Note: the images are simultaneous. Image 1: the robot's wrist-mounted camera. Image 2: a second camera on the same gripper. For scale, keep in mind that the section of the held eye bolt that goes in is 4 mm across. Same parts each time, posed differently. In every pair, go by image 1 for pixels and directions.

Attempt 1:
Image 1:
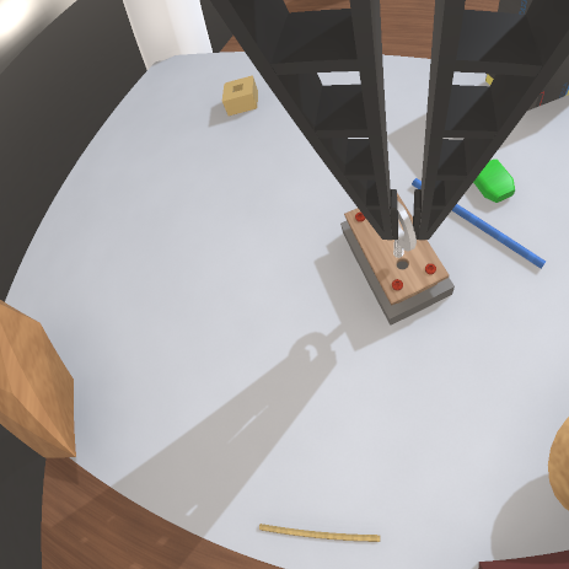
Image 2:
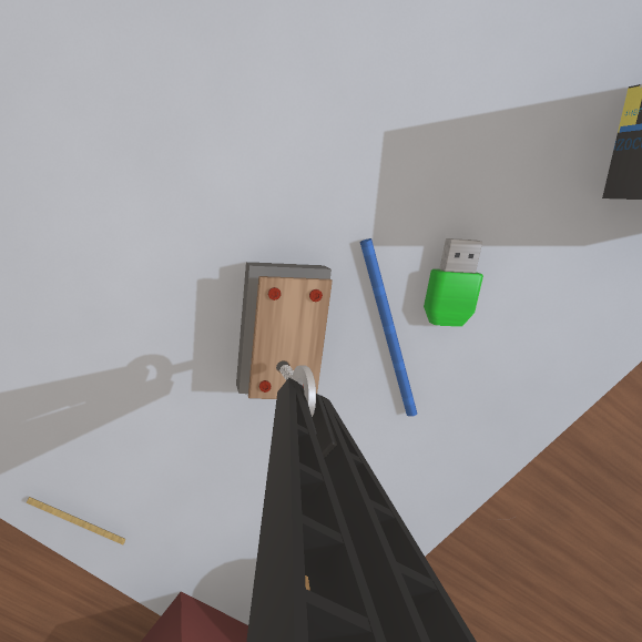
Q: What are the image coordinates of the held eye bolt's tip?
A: (398,253)

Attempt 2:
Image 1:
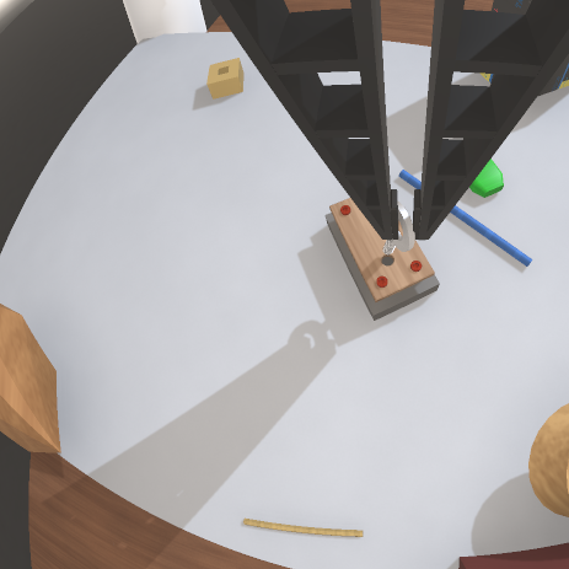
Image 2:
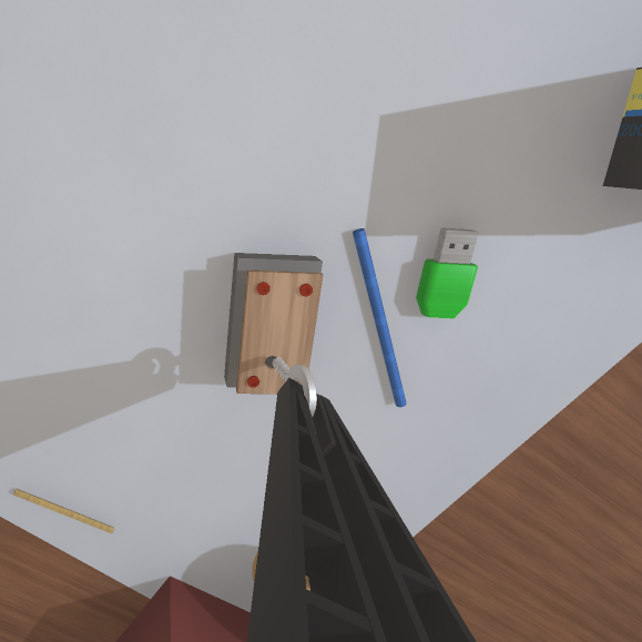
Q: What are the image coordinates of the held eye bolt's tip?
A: (387,250)

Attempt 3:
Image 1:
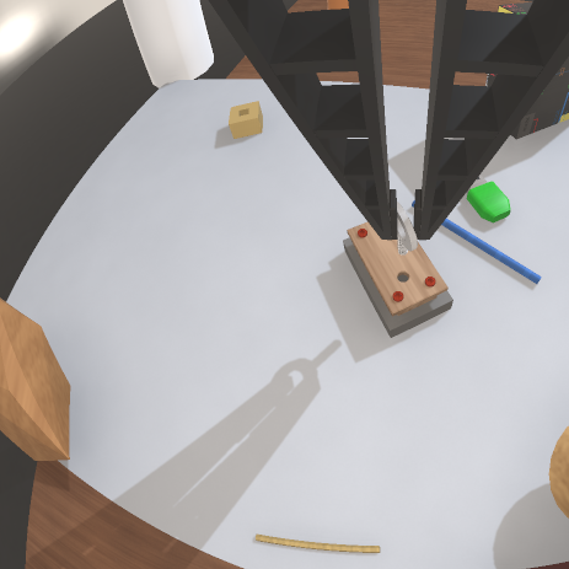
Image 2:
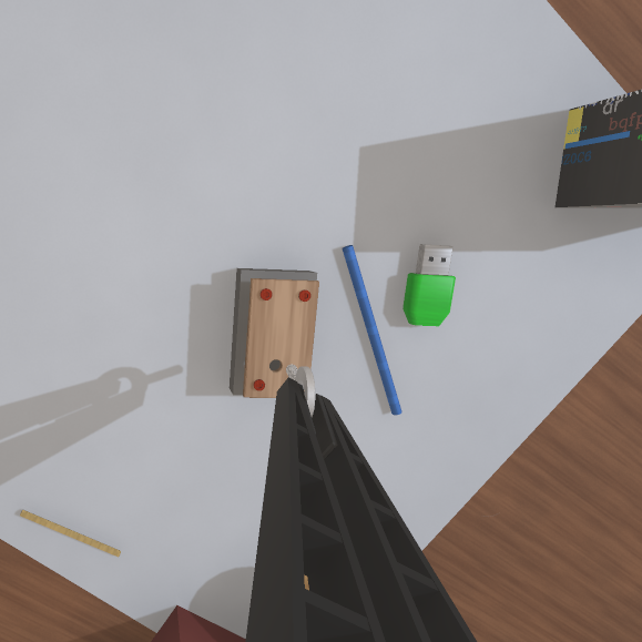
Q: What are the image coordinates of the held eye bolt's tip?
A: (402,250)

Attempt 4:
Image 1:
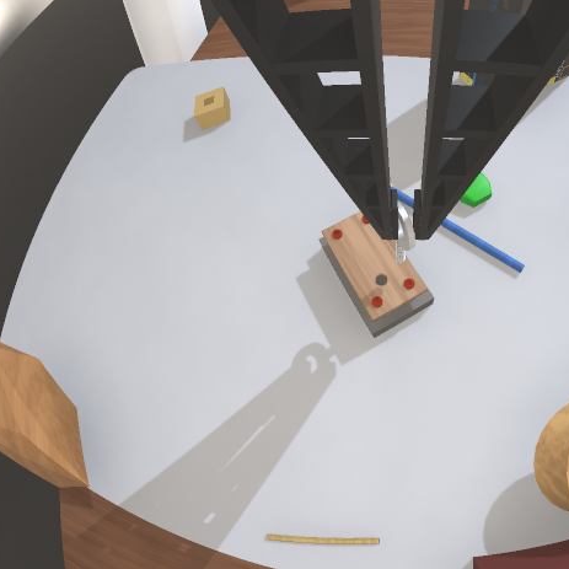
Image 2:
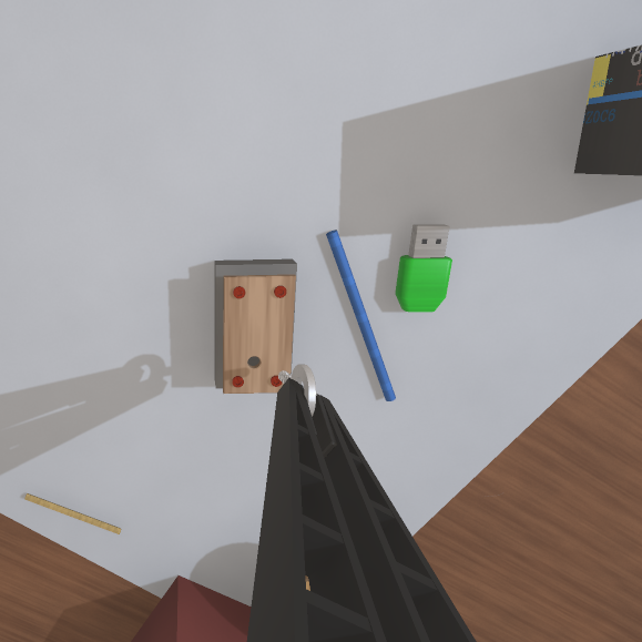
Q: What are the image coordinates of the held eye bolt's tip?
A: (400,258)

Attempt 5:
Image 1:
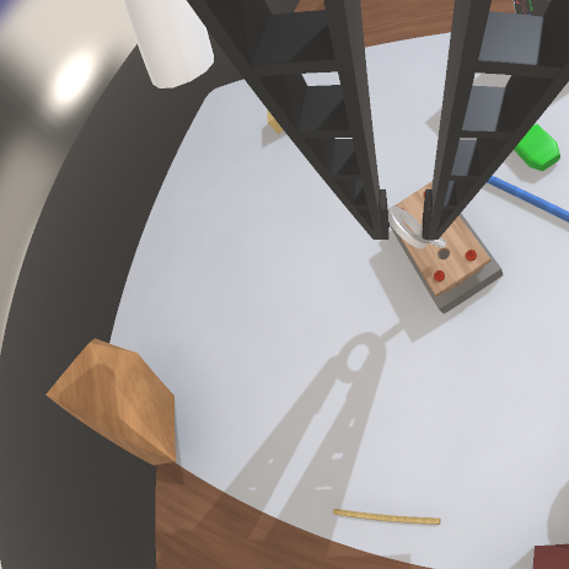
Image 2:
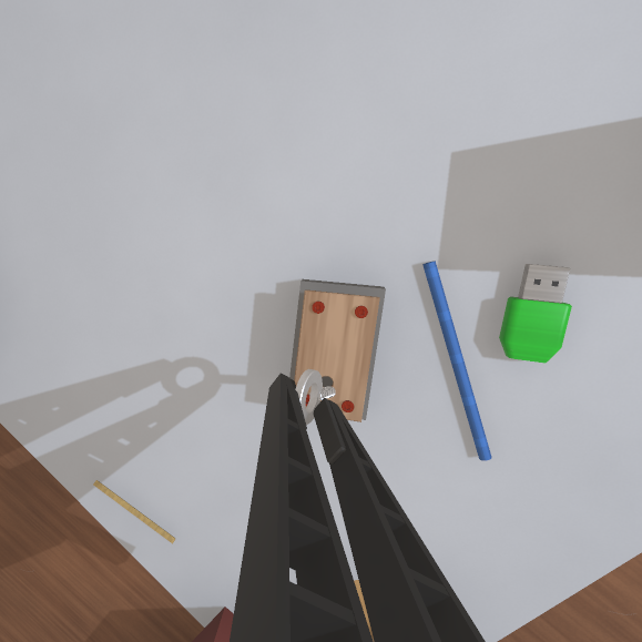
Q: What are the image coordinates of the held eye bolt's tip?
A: (442,243)
